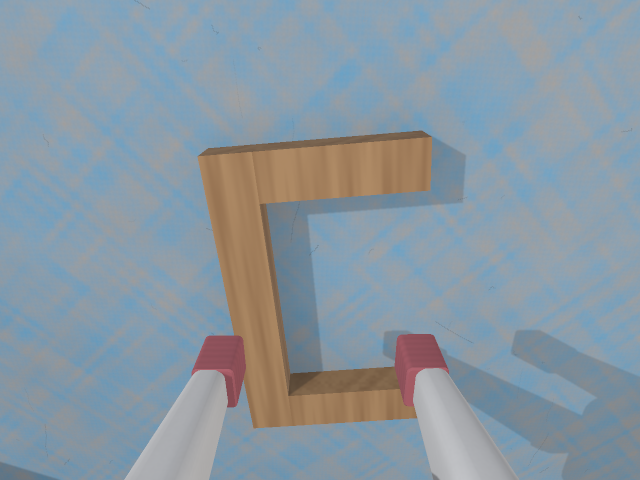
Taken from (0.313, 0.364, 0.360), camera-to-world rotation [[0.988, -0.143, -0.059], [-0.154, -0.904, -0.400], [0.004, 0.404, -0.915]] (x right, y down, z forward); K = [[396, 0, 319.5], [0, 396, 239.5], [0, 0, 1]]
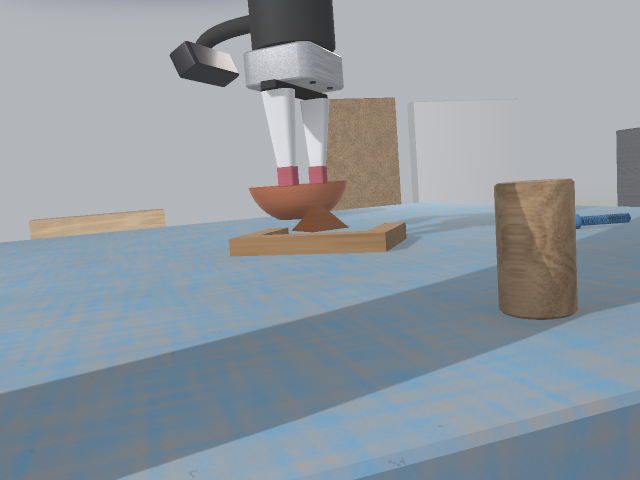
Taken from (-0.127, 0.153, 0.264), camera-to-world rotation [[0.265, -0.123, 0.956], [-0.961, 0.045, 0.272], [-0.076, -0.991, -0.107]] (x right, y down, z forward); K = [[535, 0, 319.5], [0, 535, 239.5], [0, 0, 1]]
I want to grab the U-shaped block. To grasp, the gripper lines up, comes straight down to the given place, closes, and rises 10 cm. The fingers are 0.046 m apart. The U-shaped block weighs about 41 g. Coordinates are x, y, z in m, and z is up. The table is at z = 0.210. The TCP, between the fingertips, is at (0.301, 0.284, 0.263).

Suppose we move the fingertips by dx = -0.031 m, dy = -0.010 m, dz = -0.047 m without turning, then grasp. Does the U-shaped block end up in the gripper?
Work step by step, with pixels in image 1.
Open fingertips: (199, 307) and (306, 307)
Their height above the table: 0.006 m
Way in: clear.
The fingers overlap it by 0.009 m from their tips.
Width at the pads: 0.018 m
Once gripped, the pads press on it head-on.
Weight: about 41 g
Center of mass: (300, 299), 0.020 m horizontally from the middle of where it's gripped
The pads can hold that.
Answer: Yes

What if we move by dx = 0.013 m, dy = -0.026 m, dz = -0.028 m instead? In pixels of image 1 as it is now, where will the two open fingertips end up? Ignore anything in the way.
(305, 353) and (421, 352)
